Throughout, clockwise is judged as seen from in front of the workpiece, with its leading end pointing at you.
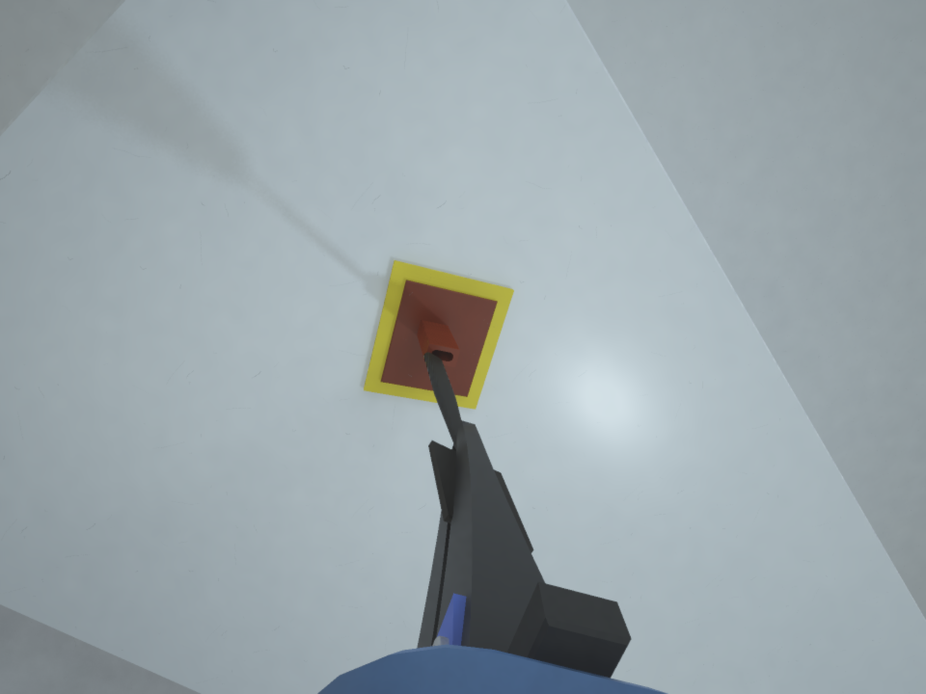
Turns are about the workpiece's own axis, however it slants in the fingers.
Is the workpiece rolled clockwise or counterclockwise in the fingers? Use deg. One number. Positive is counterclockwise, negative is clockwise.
+16

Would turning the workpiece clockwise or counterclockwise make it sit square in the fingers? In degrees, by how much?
Clockwise, 16 deg
